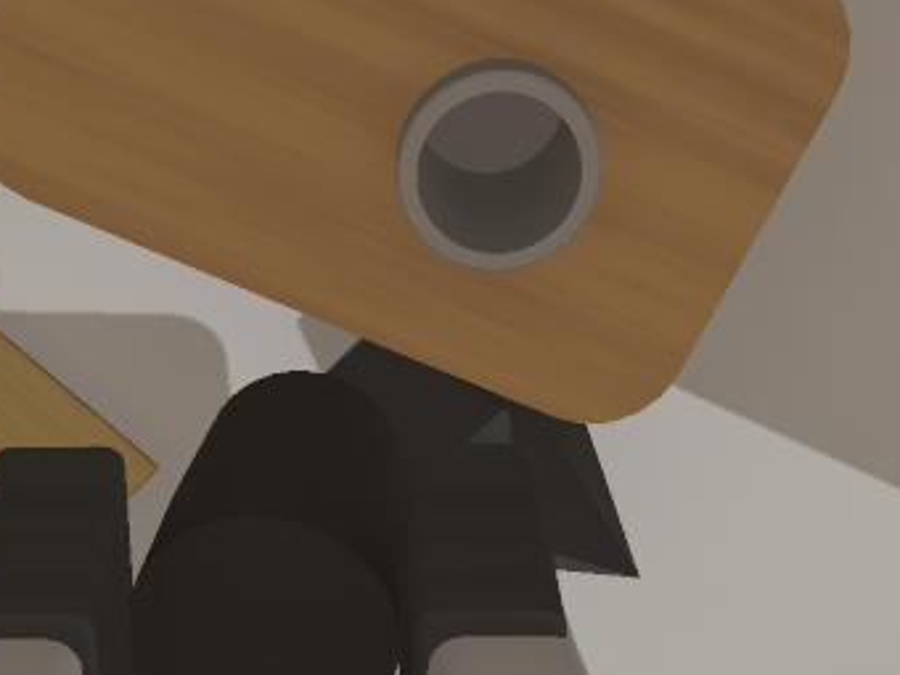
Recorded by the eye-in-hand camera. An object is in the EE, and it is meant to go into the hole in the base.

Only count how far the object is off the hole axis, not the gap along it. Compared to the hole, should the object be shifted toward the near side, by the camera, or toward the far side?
Toward the far side, 3.3 mm.
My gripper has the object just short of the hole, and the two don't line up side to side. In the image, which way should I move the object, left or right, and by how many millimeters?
Right, 19.7 mm
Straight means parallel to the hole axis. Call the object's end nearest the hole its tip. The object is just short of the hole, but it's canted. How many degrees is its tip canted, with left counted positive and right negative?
-4°
